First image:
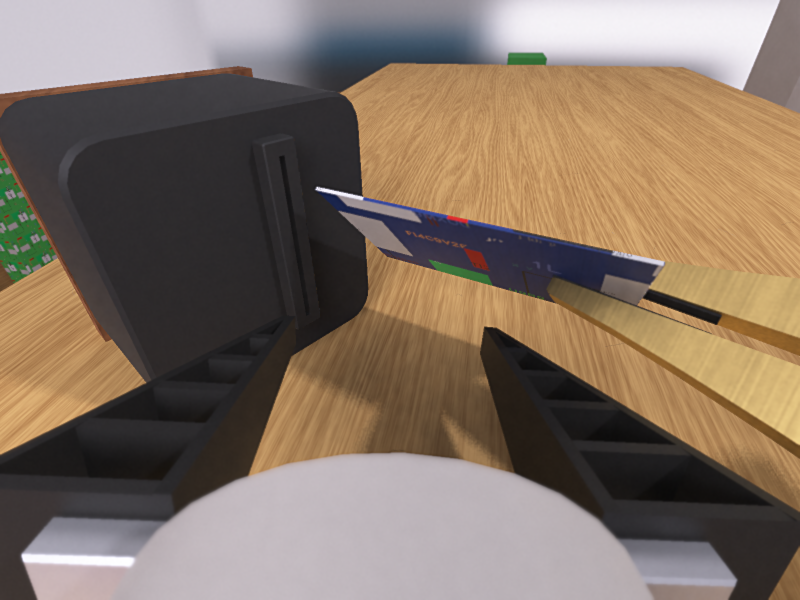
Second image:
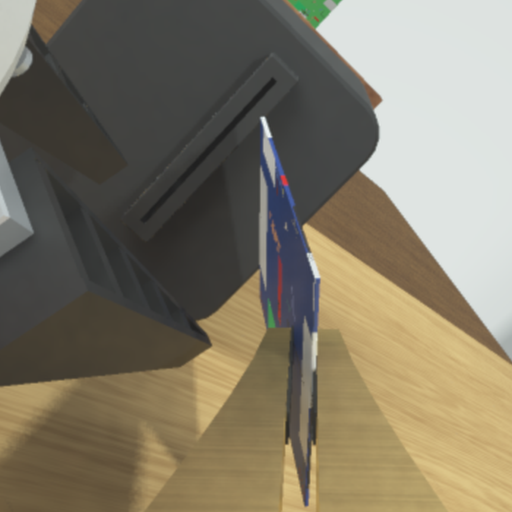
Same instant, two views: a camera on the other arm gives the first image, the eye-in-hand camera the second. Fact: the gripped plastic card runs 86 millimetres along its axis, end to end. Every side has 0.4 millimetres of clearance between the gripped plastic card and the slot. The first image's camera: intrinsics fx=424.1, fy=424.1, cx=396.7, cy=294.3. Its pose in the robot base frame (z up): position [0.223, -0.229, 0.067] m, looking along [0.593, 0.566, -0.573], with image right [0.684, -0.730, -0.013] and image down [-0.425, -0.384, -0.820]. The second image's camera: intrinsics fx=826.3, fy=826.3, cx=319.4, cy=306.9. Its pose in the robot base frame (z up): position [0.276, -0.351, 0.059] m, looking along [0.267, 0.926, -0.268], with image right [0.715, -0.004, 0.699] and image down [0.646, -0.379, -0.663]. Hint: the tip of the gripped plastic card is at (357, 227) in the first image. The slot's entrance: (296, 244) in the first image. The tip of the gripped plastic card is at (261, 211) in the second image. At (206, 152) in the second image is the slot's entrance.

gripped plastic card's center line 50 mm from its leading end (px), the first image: (502, 264)
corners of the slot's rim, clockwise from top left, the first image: (279, 158), (284, 157), (310, 312), (306, 314)
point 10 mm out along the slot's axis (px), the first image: (316, 255)
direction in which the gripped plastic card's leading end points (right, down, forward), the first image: [-0.87, -0.27, 0.41]
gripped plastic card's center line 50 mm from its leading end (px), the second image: (286, 304)
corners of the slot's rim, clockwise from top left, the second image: (271, 78), (275, 83), (146, 222), (141, 218)
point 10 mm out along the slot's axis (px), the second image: (201, 160)
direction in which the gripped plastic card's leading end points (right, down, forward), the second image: [-0.17, -0.52, 0.84]
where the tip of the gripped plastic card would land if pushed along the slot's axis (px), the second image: (262, 207)
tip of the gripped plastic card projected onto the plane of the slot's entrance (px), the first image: (348, 223)
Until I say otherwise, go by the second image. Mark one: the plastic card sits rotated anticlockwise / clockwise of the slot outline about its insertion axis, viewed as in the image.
anticlockwise
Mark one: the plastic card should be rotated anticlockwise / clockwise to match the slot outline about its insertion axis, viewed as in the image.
clockwise
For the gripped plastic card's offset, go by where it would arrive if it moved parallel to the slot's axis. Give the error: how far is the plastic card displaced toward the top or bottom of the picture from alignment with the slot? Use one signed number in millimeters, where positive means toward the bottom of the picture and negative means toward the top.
+15.4 mm
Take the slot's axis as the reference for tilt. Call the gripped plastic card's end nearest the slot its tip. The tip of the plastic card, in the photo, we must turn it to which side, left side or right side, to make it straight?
right
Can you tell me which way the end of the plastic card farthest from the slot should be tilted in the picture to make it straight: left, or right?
Left
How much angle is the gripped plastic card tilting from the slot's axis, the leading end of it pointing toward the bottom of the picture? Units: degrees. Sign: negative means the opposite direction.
-9.3
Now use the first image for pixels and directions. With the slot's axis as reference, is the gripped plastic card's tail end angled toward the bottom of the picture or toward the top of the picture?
up
